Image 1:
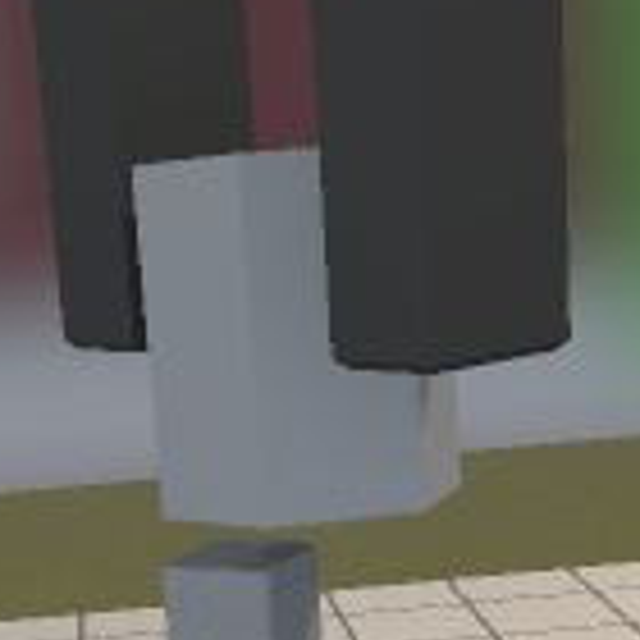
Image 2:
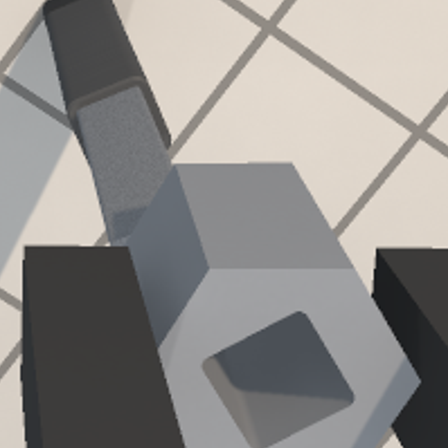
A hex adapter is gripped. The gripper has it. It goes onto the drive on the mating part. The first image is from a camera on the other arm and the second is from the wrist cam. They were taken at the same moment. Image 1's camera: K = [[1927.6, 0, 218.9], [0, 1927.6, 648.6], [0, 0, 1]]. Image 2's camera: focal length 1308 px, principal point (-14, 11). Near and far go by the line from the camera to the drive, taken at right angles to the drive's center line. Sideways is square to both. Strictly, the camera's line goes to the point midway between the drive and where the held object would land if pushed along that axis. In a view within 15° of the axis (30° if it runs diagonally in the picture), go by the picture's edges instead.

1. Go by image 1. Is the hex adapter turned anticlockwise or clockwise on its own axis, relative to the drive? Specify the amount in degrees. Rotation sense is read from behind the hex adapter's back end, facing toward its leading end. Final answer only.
7.8° anticlockwise
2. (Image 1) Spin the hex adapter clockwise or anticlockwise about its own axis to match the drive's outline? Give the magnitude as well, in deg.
7.8° clockwise
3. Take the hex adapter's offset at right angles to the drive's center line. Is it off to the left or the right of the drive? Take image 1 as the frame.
right
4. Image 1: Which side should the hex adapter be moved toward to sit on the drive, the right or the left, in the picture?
left
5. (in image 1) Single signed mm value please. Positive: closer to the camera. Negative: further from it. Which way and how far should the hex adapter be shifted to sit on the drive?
-3
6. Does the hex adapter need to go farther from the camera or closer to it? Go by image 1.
Farther from the camera, by 3 mm.
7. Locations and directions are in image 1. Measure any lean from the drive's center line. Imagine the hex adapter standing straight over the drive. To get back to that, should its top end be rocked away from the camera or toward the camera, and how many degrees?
Toward the camera, 3.1 degrees.
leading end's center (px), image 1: (314, 504)
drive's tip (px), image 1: (239, 555)
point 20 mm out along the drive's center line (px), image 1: (225, 365)
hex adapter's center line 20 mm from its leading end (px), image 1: (300, 307)
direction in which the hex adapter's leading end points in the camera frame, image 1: [0.08, 0.97, 0.22]
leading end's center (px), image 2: (230, 256)
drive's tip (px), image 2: (166, 264)
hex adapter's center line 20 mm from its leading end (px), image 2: (255, 321)
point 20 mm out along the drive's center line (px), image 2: (189, 333)
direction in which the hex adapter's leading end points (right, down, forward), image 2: [0.03, -0.22, 0.97]
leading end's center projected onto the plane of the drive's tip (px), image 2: (223, 239)
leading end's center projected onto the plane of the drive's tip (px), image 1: (317, 556)
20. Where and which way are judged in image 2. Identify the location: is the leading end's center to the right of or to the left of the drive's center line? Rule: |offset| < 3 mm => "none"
right
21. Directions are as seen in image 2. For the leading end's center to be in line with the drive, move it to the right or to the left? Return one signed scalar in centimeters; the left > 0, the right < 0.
0.9
